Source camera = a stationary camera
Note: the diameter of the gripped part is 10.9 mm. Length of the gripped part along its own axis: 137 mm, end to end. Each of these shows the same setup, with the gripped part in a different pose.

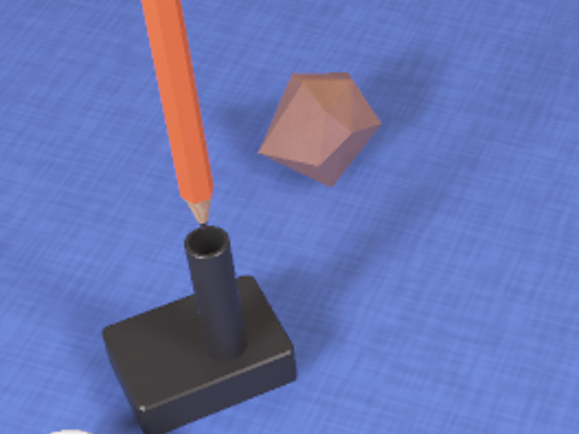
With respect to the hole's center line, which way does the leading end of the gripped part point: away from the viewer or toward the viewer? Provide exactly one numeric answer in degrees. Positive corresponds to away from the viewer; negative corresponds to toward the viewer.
0

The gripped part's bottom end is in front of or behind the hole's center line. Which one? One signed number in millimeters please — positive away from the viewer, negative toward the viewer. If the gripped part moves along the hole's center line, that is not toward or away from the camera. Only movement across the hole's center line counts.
0.0
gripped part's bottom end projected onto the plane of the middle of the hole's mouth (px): (206, 241)
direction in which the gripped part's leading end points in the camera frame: [-0.04, 0.69, 0.72]

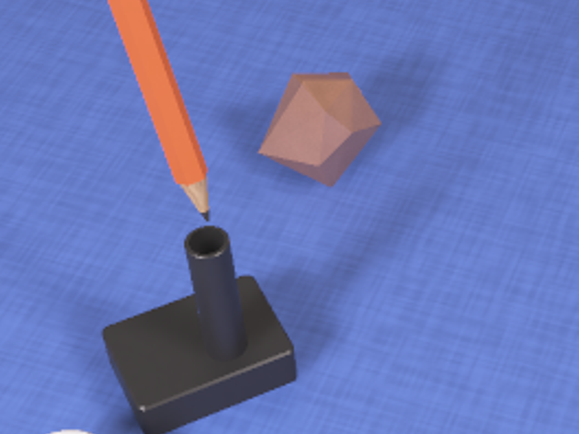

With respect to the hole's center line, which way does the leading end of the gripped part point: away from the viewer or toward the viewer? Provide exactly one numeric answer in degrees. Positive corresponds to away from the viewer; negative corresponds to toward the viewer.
-15

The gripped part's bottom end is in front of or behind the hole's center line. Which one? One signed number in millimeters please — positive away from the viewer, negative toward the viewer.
+1.1
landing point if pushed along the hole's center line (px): (211, 237)
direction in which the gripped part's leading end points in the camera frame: [0.17, 0.82, 0.55]

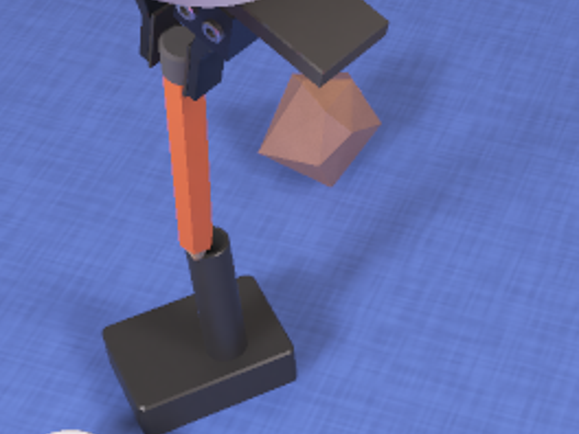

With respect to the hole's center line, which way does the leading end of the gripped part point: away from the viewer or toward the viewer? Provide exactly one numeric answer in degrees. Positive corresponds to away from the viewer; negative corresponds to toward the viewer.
+20

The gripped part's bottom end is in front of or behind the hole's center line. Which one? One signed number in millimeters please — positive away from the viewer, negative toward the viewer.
-8.2
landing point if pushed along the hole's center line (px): (198, 261)
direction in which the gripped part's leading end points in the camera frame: [-0.19, 0.42, 0.89]

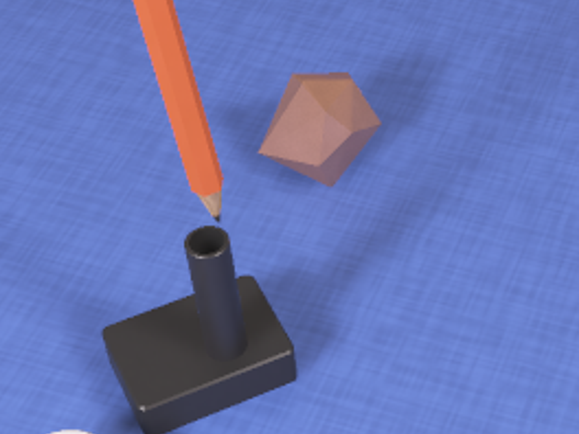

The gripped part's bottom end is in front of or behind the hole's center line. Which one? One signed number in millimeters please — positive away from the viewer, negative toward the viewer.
+6.9
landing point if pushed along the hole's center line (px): (218, 223)
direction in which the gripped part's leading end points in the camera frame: [0.04, 0.69, 0.72]

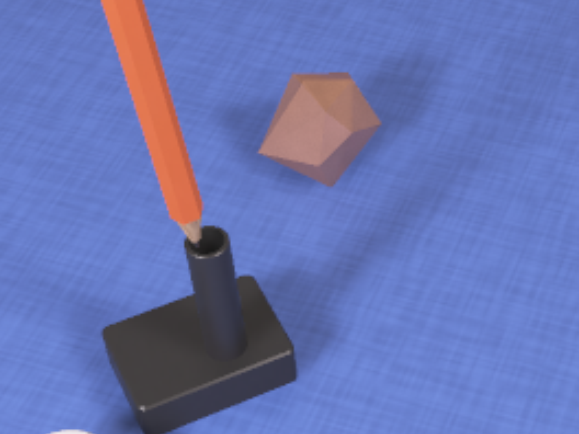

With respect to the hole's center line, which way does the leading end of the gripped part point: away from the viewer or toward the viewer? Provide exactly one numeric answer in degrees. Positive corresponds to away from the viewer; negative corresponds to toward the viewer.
+1

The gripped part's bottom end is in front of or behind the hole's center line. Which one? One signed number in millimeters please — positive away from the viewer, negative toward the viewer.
-2.3
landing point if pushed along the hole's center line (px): (198, 247)
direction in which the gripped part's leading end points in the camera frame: [0.02, 0.66, 0.75]

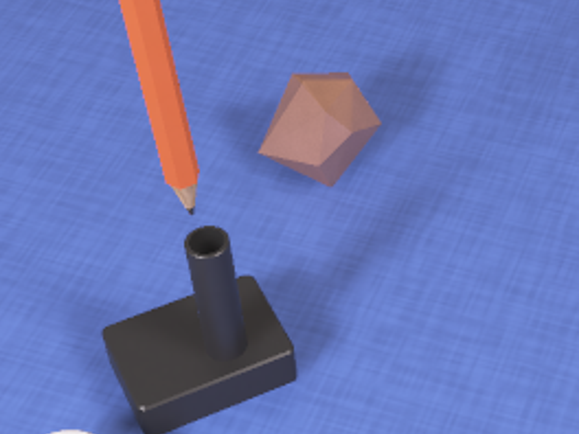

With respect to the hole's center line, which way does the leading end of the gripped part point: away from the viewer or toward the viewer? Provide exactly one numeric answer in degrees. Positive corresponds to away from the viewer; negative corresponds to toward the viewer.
+1

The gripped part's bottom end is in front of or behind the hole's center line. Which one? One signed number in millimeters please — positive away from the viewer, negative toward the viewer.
-3.1
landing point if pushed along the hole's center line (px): (198, 249)
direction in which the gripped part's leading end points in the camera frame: [-0.02, 0.67, 0.74]

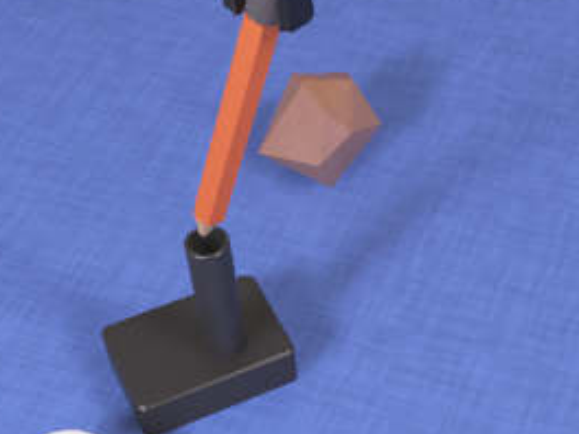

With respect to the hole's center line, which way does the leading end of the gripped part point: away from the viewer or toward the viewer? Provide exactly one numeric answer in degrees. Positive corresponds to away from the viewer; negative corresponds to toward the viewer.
+16

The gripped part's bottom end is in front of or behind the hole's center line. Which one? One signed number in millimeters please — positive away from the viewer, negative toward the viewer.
-0.8
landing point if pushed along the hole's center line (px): (203, 243)
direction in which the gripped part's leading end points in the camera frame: [-0.33, 0.50, 0.80]
